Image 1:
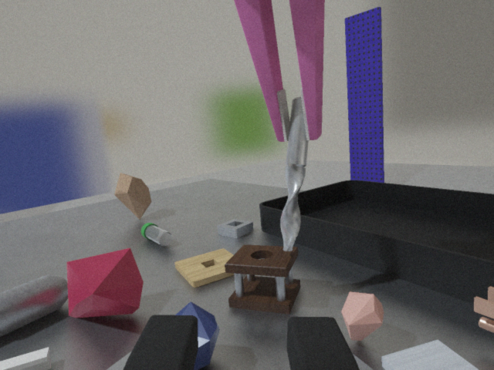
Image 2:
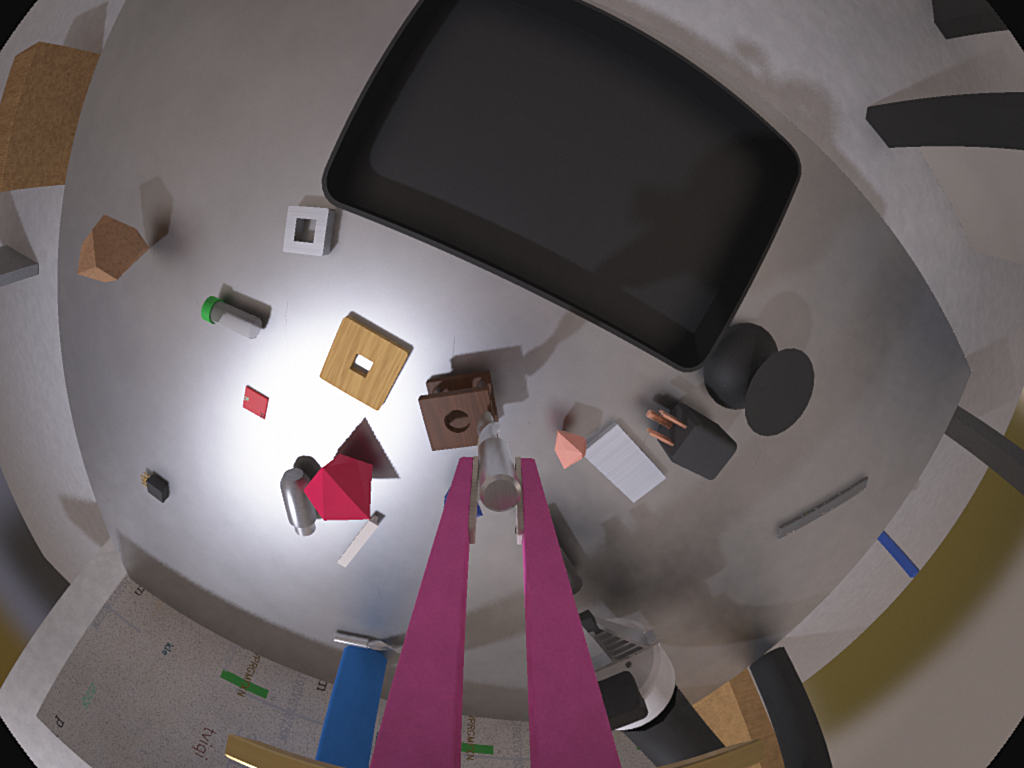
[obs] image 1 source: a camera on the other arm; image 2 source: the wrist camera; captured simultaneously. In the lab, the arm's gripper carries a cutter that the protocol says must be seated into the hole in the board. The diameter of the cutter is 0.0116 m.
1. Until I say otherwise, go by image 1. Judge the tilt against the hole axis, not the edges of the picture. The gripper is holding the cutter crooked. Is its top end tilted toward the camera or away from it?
away
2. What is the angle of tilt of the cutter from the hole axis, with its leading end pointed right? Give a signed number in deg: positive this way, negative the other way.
-10
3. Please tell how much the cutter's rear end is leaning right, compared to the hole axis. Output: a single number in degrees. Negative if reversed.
10
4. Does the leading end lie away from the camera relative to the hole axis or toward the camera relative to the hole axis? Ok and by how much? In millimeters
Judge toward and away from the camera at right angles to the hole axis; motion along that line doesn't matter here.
toward, 5.1 mm
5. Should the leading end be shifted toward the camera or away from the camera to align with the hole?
away
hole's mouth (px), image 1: (261, 254)
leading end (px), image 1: (287, 249)
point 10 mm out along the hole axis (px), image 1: (260, 238)
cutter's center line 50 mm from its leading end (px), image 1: (296, 162)
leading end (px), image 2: (488, 421)
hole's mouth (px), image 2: (457, 421)
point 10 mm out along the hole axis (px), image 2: (455, 431)
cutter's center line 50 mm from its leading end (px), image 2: (493, 453)
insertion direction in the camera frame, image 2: [-0.03, -0.38, 0.92]
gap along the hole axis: 4.1 mm
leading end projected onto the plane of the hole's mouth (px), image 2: (488, 417)
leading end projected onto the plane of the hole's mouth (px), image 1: (288, 256)
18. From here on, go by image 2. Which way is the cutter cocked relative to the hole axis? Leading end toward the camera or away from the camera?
away
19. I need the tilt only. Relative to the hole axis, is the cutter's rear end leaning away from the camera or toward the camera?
toward
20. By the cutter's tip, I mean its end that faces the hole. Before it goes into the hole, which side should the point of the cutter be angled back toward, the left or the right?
It should be angled back toward the right.
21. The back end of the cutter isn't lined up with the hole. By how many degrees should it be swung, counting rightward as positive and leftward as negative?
-2°
